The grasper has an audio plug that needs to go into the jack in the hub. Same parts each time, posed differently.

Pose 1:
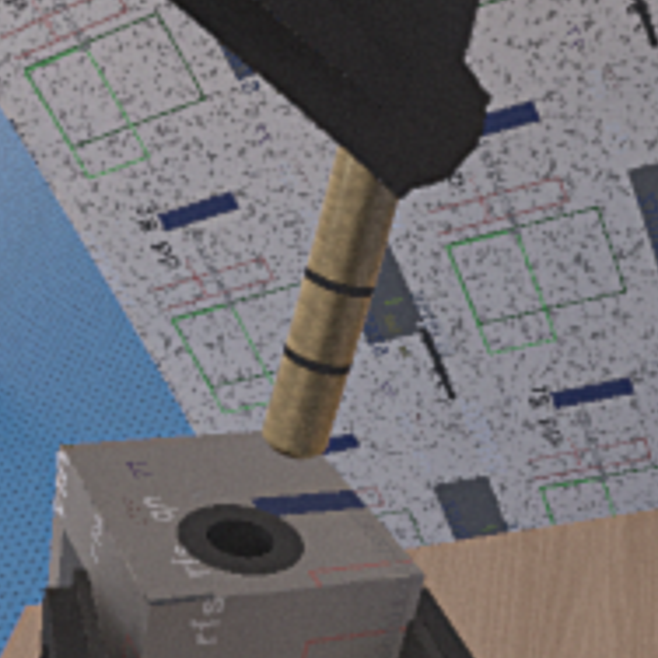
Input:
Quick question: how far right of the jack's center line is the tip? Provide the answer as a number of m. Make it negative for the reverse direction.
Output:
+0.003

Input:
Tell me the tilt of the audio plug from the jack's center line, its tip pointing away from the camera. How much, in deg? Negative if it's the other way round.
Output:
-4
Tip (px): [290, 448]

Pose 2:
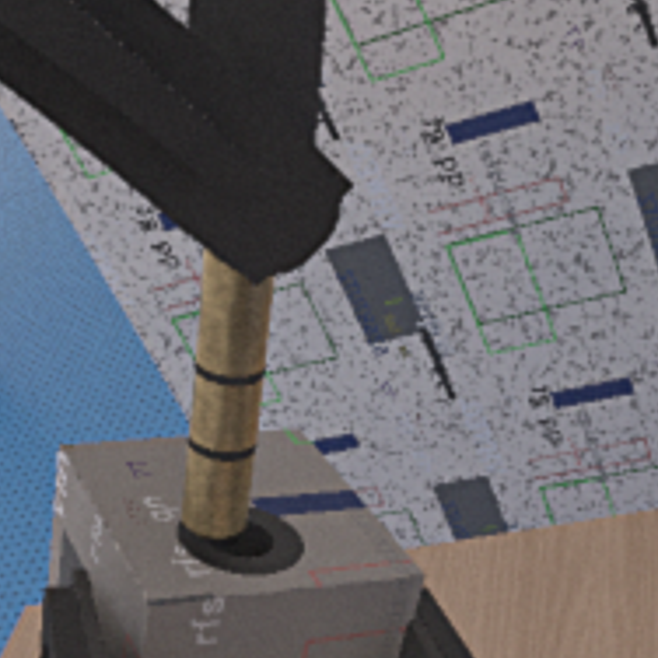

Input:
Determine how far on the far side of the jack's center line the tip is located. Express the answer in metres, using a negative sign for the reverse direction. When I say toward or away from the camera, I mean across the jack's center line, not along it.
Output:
-0.001

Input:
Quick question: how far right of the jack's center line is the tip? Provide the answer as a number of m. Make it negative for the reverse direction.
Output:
-0.003
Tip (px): [213, 527]

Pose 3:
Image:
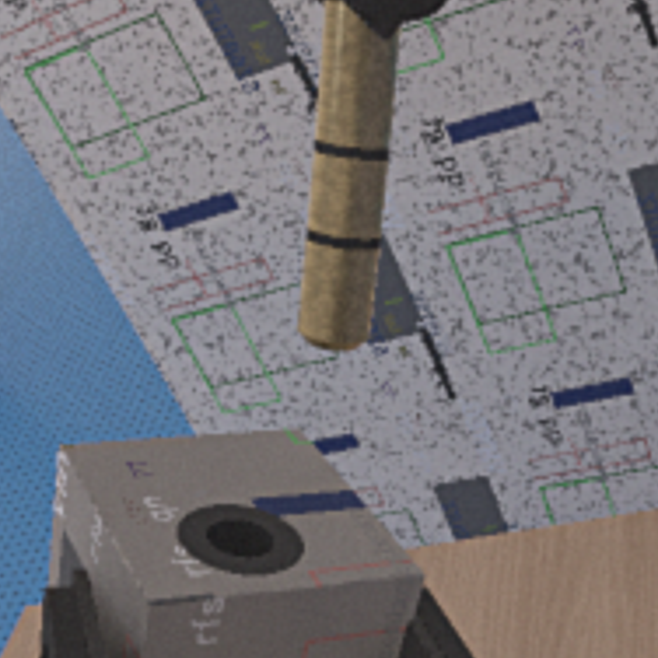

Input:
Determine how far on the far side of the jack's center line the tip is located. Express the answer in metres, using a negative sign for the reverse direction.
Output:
-0.003

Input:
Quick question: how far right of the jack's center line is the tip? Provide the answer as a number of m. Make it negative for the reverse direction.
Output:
+0.005

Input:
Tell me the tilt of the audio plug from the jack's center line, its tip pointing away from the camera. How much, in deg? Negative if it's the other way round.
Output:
-7
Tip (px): [331, 344]

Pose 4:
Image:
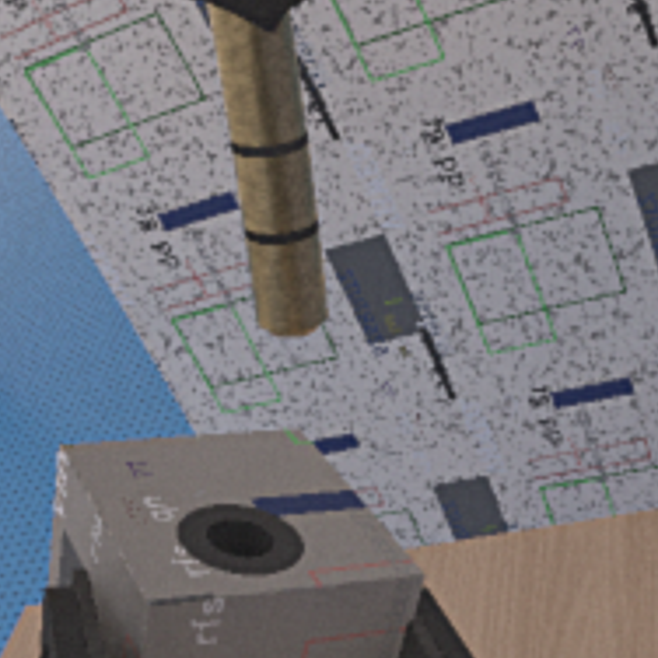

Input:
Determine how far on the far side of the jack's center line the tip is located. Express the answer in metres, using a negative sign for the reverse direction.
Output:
-0.003

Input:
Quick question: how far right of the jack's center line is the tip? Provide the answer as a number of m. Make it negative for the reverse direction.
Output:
+0.002

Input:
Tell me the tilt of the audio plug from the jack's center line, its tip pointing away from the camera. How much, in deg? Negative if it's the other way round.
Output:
+5
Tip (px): [293, 326]

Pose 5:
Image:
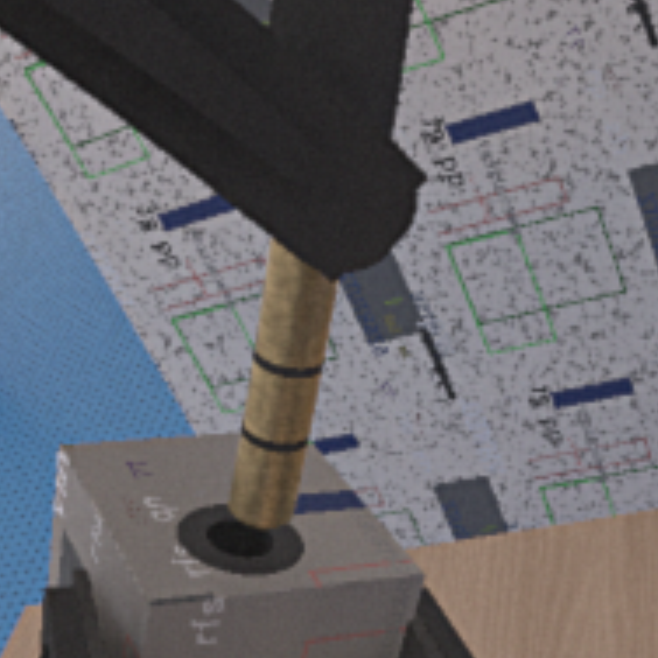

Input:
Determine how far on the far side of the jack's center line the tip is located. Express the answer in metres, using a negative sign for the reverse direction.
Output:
-0.001

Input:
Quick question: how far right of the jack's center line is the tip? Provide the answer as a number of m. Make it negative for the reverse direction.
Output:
+0.001

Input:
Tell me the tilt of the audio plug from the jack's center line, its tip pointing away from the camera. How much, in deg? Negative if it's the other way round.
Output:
+2
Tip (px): [259, 516]

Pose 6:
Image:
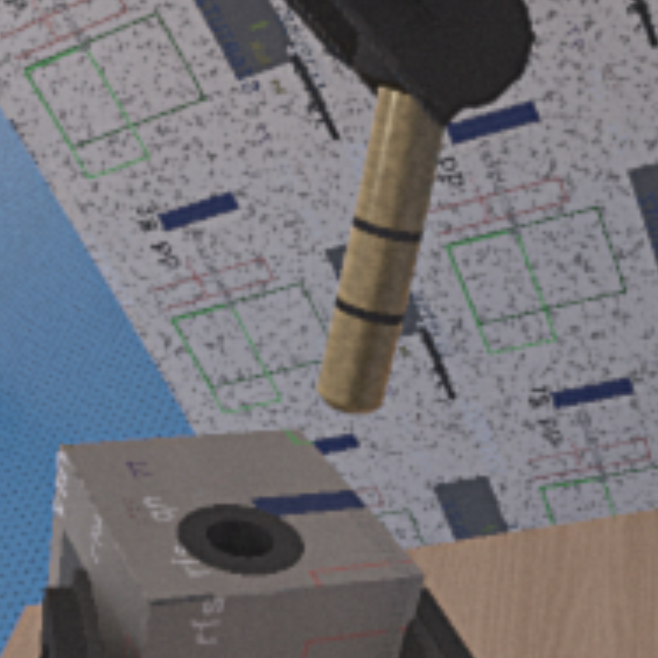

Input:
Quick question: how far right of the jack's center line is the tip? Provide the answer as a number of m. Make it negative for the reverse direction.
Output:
+0.008

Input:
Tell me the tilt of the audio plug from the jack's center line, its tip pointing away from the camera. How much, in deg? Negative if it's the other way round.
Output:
-7
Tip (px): [346, 405]

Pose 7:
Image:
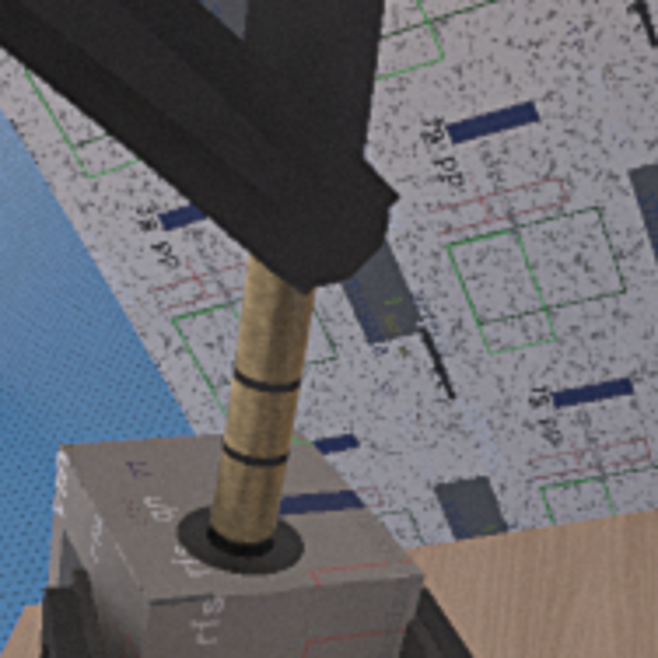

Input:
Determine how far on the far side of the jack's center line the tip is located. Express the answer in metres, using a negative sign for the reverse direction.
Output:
0.000

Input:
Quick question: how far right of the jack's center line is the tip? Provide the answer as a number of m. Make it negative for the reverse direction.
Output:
0.000

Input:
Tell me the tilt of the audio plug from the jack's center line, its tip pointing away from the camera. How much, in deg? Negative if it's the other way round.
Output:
0
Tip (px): [241, 532]

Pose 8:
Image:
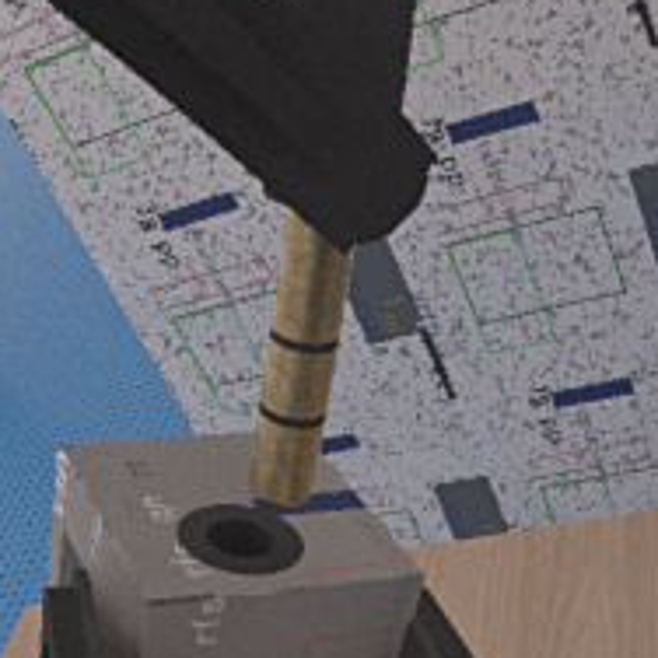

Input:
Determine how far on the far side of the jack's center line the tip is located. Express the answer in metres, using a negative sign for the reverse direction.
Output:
+0.002

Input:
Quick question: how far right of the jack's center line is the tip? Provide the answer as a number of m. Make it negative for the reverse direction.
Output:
+0.003

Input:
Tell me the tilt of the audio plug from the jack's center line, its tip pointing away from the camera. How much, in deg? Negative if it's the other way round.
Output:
0
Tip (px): [278, 496]
